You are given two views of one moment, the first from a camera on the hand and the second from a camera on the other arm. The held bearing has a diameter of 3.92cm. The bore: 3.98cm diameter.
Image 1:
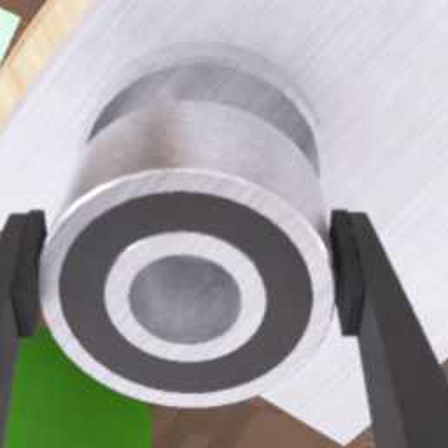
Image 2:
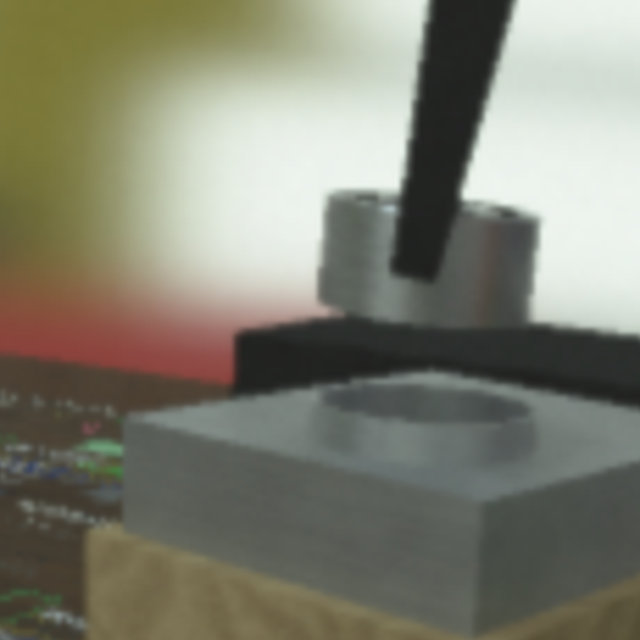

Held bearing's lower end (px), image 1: [193, 220]
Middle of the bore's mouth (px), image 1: [201, 175]
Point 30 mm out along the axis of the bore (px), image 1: [199, 275]
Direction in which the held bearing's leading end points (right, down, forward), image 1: [0.05, -0.51, 0.86]
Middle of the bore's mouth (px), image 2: [425, 402]
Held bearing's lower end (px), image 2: [423, 308]
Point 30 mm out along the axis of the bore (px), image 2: [435, 241]
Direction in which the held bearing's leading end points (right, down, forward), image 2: [-0.09, 0.94, 0.32]
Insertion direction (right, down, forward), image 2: [-0.05, 0.96, 0.28]
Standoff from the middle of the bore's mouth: 17.7 mm
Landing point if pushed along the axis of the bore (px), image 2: [417, 403]
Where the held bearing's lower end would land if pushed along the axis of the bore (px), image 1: [194, 167]

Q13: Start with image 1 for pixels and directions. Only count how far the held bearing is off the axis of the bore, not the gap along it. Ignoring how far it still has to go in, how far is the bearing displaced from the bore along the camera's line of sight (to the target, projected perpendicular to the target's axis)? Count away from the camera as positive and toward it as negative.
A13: -1.5 mm

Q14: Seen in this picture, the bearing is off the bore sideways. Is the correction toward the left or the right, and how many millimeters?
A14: Toward the right, 1.1 mm

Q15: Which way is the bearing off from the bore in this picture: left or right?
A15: left

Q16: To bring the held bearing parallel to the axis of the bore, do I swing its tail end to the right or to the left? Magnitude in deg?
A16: 2 deg right

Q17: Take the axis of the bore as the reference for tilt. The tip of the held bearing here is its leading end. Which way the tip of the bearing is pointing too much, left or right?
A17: It points too much to the right.

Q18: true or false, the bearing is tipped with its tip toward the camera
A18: true
